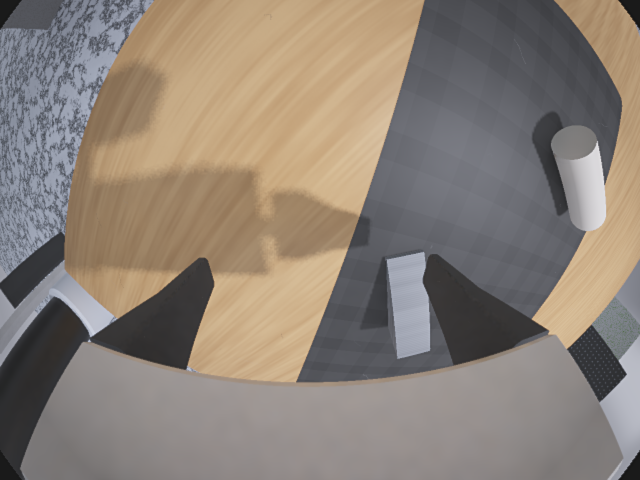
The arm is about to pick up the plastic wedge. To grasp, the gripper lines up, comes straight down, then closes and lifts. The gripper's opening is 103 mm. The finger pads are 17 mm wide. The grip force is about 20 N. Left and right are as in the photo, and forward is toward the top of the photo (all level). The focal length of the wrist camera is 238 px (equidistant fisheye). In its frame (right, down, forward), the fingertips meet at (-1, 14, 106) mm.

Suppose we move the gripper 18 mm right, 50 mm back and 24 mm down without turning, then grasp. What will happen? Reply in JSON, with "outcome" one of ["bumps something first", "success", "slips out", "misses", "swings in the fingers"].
{"outcome": "bumps something first"}

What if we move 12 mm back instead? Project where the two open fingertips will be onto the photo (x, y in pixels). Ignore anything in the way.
(217, 290) and (419, 287)
